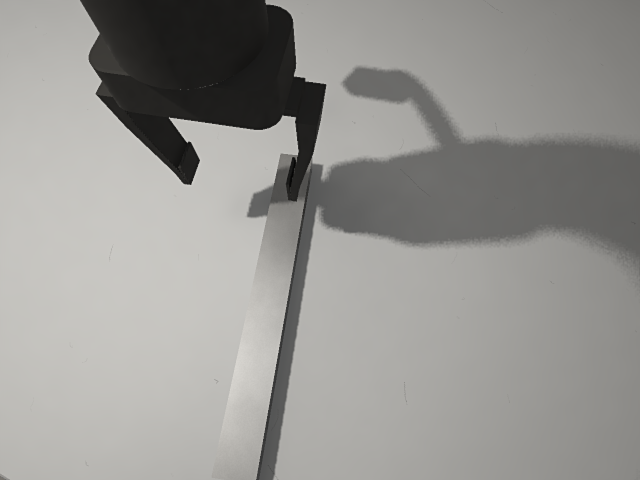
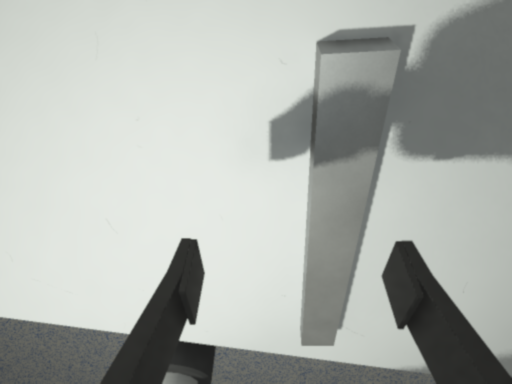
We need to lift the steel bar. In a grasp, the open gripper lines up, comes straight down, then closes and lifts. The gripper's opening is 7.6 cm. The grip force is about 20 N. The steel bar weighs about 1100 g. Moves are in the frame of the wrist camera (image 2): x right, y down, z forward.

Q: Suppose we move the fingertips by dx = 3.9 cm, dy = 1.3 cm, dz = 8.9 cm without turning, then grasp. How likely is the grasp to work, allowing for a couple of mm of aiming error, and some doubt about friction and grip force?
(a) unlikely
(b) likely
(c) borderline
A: b

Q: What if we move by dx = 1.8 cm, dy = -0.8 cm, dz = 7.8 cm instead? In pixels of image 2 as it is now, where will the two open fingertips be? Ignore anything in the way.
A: [248, 220] and [365, 221]

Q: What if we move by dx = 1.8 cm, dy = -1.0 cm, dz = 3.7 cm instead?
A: [247, 223] and [393, 225]

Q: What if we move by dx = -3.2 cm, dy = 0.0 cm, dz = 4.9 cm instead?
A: [161, 238] and [294, 240]
